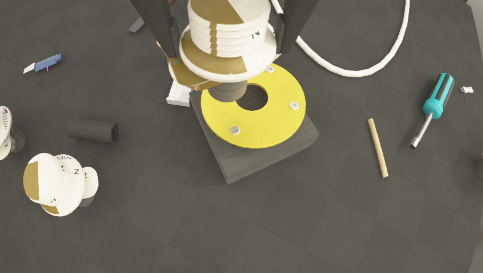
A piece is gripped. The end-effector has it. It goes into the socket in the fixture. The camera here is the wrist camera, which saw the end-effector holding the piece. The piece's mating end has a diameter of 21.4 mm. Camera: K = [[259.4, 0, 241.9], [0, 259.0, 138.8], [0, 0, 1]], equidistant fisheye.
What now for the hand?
Swing the piece's rear end 2.5 degrees left, pivoting on its tip. Move the piece 14.6 mm right and 9.8 mm farther from the camera. Then guide it straight in.

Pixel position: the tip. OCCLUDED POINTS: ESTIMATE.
[226, 86]

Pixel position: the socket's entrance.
[251, 96]

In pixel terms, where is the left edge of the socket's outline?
[234, 95]

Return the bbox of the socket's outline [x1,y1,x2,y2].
[234, 82, 268, 110]

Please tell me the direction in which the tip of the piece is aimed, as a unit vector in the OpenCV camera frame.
[-0.06, 0.39, 0.92]

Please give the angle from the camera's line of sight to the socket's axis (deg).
34.0 degrees

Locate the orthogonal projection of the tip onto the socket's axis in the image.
[253, 73]

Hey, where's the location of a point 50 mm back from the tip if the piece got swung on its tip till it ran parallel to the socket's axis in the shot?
[223, 12]

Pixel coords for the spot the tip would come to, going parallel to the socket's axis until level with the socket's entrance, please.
[227, 108]
